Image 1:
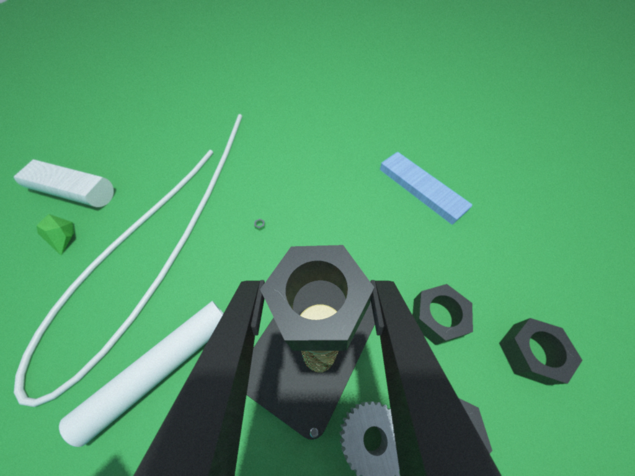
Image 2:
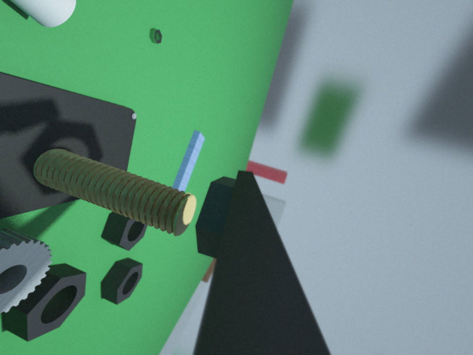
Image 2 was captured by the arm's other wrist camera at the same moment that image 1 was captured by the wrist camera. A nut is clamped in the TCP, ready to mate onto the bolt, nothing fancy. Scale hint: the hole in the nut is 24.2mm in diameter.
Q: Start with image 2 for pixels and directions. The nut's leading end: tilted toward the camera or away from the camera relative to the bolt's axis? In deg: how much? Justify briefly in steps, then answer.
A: If it were straight, the nut would be seen about 77° from end-on
It's seen about 75° from end-on
Its rear end leans 77 - 75 = 2° toward the camera, so its leading end points away from the camera
=> away, 2°
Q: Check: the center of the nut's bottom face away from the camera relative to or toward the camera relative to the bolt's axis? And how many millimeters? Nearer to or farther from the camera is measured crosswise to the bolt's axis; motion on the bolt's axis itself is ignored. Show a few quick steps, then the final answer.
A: Image 2: leading end at (211, 211), bolt at (186, 215)
Image 1: leading end at (319, 305), bolt at (320, 328)
Let g be the gap along the axis, d the offset away from image 2's camera, and s the offset downward in image 2
s ≈ -6.3 mm
In image 2 it looks 11.6 mm out along the axis: 0.95 g + 0.31 d + 0.01 s = 11.6
In image 1 it looks -0.6 mm across the axis (right is positive): 0.78 d + 0.62 s = -0.6
Solving: g = 10.9 mm, d = 4.2 mm
=> away, 4.2 mm
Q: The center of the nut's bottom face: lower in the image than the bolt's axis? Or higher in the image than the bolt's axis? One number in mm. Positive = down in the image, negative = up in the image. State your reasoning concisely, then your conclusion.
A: Leading end at (211, 211), bolt at (186, 215)
Gap along the axis ≈ 10.9 mm
Pushed straight on, it lands at (193, 205)
Its miss has a component of 11.8 px up in the image
Scale that way ≈ 1.86 px/mm
Offset = 11.8 / 1.86 = 6.3 mm
=> -6.3
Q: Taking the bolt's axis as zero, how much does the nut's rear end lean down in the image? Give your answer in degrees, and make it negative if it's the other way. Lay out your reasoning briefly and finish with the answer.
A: Leading end at (211, 211)
10 mm back along its center line: (228, 216)
If it were straight, that would be at (228, 217)
The difference has a component of 1.2 px up in the image
At about 1.86 px/mm, that's 1.2 / 1.86 = 0.6 mm
Its rear end leans asin(0.6 / 10) = 3° that way, so its leading end points down in the image
=> -3
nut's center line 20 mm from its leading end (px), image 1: (316, 288)
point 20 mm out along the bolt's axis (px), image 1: (320, 317)
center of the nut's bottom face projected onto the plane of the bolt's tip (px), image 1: (319, 312)
